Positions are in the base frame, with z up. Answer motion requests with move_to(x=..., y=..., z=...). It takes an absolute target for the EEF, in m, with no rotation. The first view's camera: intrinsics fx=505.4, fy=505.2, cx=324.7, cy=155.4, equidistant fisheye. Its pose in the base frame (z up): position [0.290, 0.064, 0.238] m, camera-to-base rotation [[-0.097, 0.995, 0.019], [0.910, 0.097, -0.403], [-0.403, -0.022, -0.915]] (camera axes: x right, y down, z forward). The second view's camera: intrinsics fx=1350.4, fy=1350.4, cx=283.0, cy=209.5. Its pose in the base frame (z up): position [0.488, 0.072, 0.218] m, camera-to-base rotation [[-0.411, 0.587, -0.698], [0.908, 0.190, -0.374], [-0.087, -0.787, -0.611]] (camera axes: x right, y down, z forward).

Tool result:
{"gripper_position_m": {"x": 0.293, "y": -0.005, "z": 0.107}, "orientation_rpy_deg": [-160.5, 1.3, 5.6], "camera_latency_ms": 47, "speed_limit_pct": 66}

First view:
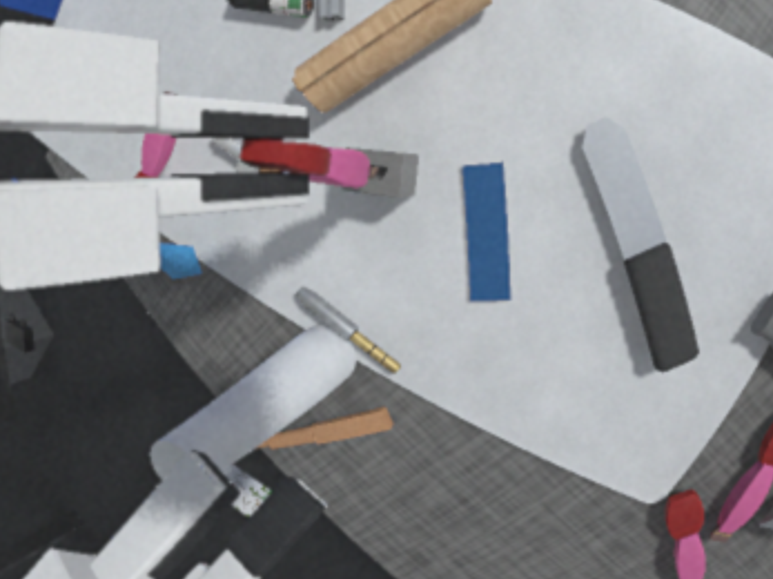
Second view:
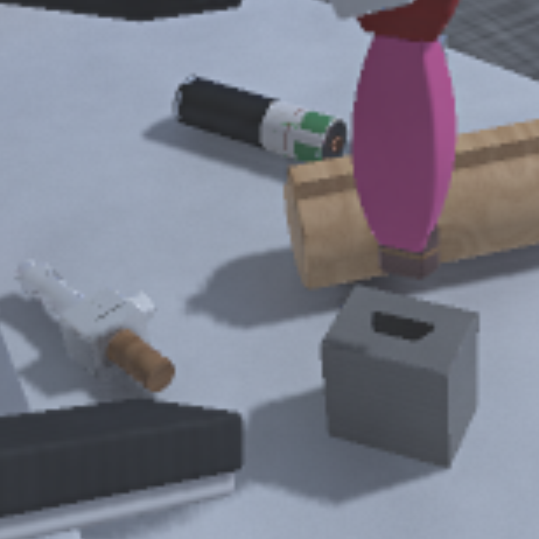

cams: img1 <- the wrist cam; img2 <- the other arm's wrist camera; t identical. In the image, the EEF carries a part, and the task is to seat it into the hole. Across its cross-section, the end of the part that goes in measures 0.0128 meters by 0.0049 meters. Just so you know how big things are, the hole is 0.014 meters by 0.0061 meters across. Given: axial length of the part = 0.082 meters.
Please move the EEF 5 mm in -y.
move_to(x=0.293, y=-0.010, z=0.107)
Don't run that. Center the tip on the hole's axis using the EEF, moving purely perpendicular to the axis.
move_to(x=0.293, y=-0.007, z=0.107)
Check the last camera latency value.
47 ms
